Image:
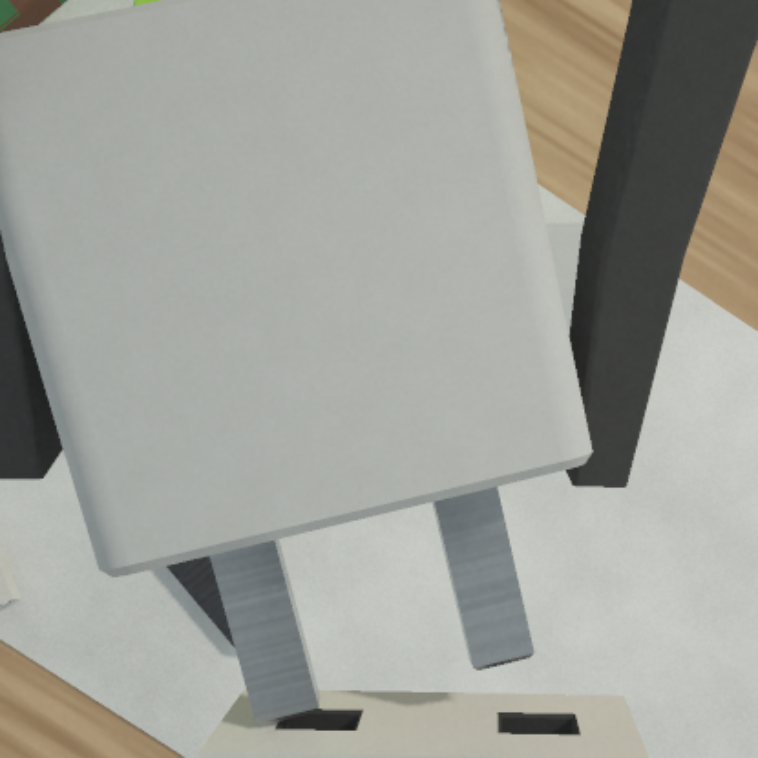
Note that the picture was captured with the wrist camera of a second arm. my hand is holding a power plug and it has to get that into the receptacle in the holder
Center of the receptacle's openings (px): [428, 721]
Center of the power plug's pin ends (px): [397, 687]
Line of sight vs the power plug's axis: 75°
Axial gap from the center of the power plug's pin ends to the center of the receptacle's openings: 3.3 mm
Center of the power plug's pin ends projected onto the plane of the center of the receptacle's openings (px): [397, 718]

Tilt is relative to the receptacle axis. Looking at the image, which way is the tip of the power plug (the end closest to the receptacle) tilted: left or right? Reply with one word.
right

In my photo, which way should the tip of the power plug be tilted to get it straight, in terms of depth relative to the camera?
Away from the camera

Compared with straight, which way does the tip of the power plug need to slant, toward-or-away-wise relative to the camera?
Away from the camera

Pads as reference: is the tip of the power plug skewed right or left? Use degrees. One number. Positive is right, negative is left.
14

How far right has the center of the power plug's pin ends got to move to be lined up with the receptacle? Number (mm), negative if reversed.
3.2

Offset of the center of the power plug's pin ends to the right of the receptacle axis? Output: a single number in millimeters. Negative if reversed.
-3.2

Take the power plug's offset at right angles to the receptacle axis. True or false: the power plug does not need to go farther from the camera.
True

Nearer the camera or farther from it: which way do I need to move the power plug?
Nearer the camera.

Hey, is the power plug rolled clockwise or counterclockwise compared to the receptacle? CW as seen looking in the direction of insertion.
Counterclockwise
